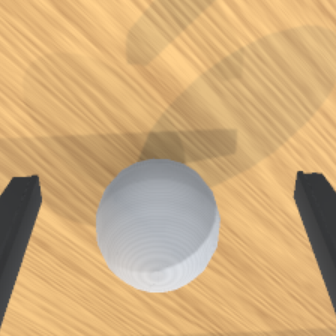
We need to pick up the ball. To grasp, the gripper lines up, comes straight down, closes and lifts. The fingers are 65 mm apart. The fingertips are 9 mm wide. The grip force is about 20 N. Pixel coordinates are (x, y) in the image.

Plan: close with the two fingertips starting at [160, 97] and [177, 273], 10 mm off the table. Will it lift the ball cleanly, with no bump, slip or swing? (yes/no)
yes
